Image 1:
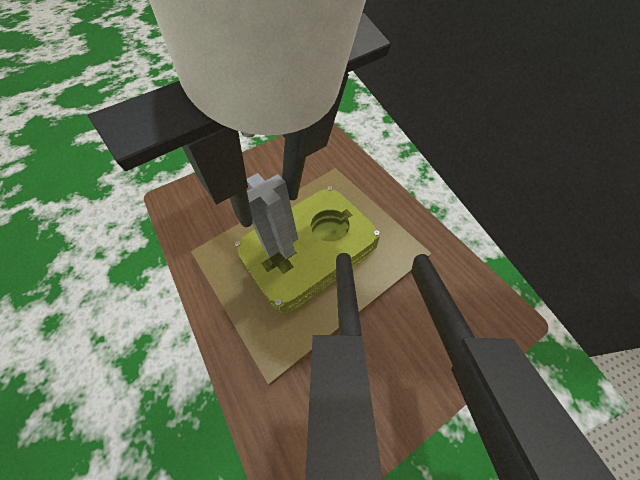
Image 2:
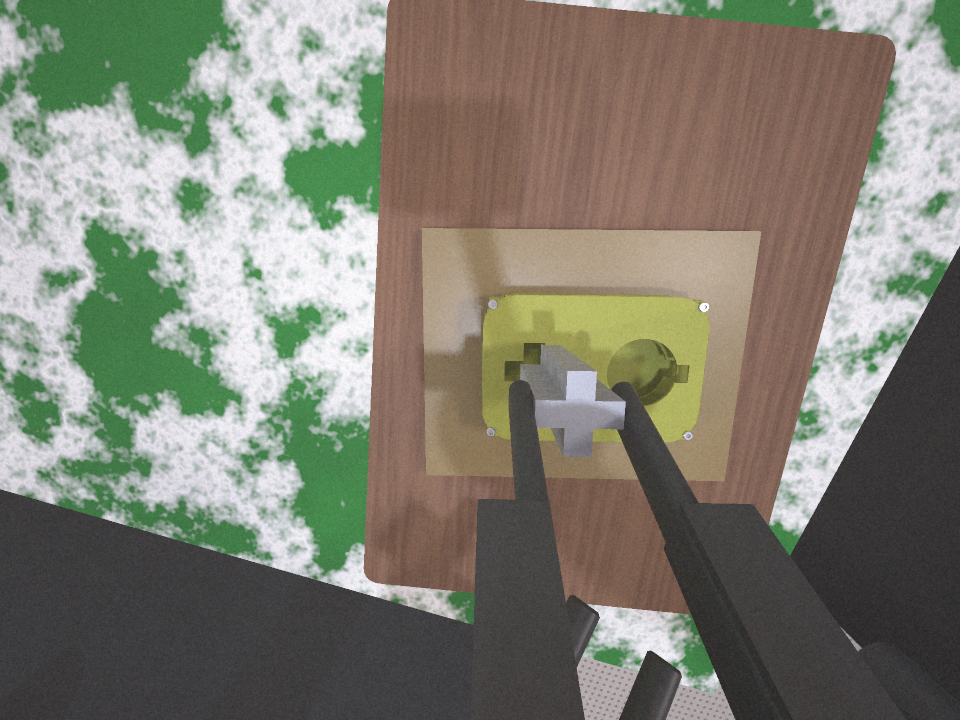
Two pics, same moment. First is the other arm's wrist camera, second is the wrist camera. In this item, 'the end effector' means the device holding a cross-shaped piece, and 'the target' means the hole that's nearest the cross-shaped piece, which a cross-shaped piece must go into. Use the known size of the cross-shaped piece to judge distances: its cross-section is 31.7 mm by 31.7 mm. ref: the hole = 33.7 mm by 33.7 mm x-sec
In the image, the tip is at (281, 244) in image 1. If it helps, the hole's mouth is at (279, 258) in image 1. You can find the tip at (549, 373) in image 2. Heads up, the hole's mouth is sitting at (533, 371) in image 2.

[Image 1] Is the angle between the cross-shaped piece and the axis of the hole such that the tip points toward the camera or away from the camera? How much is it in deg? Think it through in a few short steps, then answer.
Tip at (281, 244)
50 mm back along its center line: (270, 210)
If it were straight, that would be at (271, 211)
The difference has a component of 1.6 px away from the camera
At about 1.02 px/mm, that's 1.6 / 1.02 = 1.6 mm
Its tail end leans asin(1.6 / 50) = 2° that way, so its tip points toward the camera
Final answer: Toward, 2 deg
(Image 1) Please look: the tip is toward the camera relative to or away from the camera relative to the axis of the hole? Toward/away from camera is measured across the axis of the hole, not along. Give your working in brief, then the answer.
Image 1: tip at (281, 244), hole at (279, 258)
Image 2: tip at (549, 373), hole at (533, 371)
Let g be the gap along the axis, d the offset away from image 1's camera, and s the offset to the right in image 1
s ≈ 5.8 mm
In image 1 it looks 11.1 mm out along the axis: 0.49 g + 0.87 d - 0.02 s = 11.1
In image 2 it looks 4.8 mm out along the axis: 0.25 g - 0.68 d + 0.69 s = 4.8
Solving: g = 15.1 mm, d = 4.4 mm
Final answer: Away
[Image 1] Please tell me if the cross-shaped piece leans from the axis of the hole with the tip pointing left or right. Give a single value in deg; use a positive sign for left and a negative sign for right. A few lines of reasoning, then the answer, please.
Tip at (281, 244)
50 mm back along its center line: (270, 210)
If it were straight, that would be at (271, 211)
The difference has a component of 1.2 px left
At about 1.31 px/mm, that's 1.2 / 1.31 = 0.9 mm
Its tail end leans asin(0.9 / 50) = 1° that way, so its tip points right
Final answer: -1
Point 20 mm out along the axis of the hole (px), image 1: (275, 247)
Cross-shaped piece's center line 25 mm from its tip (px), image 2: (557, 384)
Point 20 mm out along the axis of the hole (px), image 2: (537, 380)
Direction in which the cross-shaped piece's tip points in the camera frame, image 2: [0.03, -0.16, 0.99]
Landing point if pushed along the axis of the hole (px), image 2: (545, 367)
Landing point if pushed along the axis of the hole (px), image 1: (283, 252)
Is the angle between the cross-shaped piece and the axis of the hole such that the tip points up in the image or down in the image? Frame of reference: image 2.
Down
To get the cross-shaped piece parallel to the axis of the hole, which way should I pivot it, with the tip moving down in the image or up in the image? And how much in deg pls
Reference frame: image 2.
Up, 2 deg
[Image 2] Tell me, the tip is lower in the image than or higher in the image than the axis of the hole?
Higher
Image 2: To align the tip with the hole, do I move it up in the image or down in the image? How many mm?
Down, 2.3 mm
